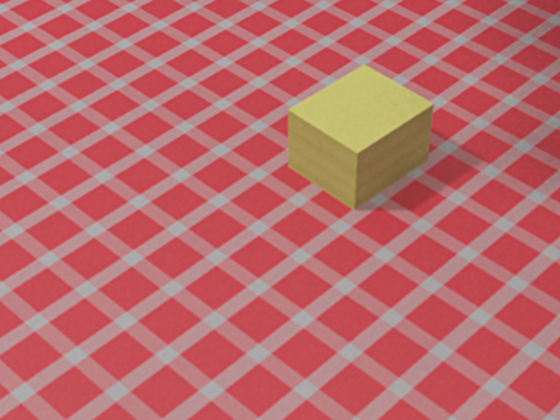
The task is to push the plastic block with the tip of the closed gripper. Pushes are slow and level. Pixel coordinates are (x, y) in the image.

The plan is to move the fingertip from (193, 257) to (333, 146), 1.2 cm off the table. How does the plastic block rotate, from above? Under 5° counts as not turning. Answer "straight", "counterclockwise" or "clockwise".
straight
